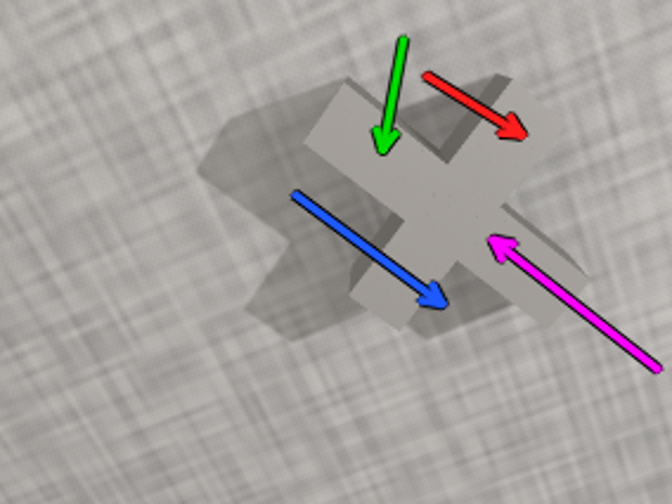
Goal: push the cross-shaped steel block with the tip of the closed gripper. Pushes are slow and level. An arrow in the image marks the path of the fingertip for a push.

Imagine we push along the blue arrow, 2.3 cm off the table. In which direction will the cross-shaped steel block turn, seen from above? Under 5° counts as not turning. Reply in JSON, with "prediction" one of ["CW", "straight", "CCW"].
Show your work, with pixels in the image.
The push goes from (295, 195) to (442, 304).
In the image, it goes mostly right.
The center of mass is at (447, 203). Projected to the push's height, it's at (450, 208).
The push's line passes below the center of mass.
Pushing right, below the center of mass, turns it counterclockwise.
Answer: {"prediction": "CCW"}
